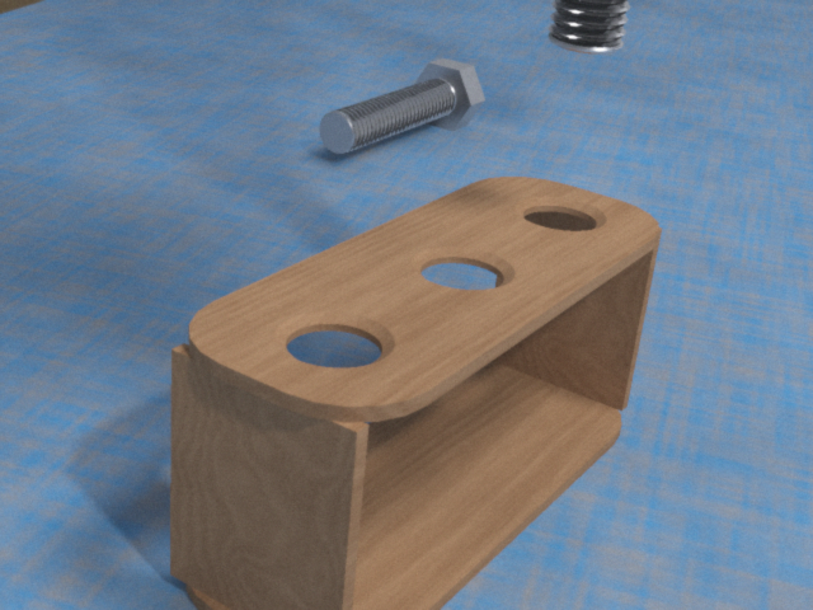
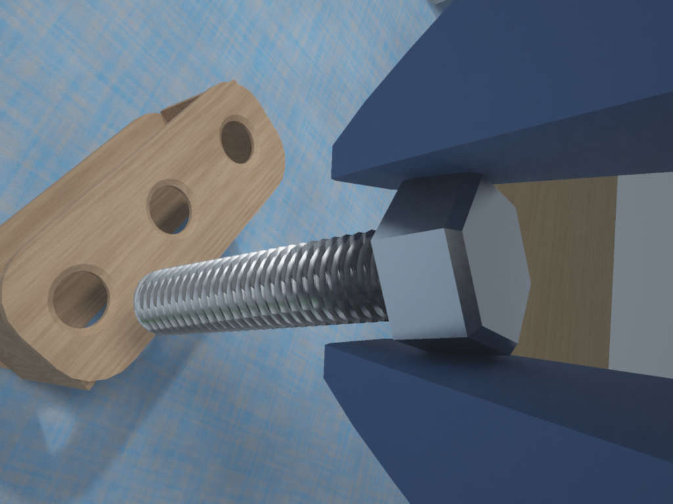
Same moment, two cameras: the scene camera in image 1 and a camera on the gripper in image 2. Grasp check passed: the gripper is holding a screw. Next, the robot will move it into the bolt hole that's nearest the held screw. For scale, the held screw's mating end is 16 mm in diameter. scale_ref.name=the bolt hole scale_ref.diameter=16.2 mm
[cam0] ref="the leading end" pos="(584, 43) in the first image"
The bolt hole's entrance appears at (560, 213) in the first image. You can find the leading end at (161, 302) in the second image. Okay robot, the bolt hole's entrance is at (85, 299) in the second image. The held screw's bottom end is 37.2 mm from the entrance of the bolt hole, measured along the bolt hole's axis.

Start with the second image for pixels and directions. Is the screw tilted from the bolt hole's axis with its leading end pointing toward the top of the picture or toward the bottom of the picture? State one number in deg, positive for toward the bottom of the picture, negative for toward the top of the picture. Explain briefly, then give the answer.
Leading end at (161, 302)
50 mm back along its center line: (324, 282)
If it were straight, that would be at (322, 297)
The difference has a component of 15.7 px toward the top of the picture
At about 5.56 px/mm, that's 15.7 / 5.56 = 2.8 mm
Its tail end leans asin(2.8 / 50) = 3° that way, so its leading end points toward the bottom of the picture
=> 3

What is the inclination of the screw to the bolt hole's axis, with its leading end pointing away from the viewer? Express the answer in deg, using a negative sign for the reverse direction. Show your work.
Leading end at (161, 302)
50 mm back along its center line: (324, 282)
If it were straight, that would be at (322, 297)
The difference has a component of 2.5 px away from the viewer
At about 3.57 px/mm, that's 2.5 / 3.57 = 0.7 mm
Its tail end leans asin(0.7 / 50) = 1° that way, so its leading end points toward the viewer
=> -1

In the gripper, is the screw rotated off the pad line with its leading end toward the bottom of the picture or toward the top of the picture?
down

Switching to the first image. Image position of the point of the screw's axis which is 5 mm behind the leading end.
(588, 19)

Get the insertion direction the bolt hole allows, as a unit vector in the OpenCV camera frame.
[-0.09, 0.90, 0.43]

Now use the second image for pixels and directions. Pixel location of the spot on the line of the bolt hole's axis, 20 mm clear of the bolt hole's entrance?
(123, 298)

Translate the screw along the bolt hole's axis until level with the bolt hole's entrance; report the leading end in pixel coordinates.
(85, 304)

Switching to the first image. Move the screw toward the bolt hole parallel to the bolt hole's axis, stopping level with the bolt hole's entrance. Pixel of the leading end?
(558, 210)

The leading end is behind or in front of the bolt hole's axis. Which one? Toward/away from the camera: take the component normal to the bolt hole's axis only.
behind
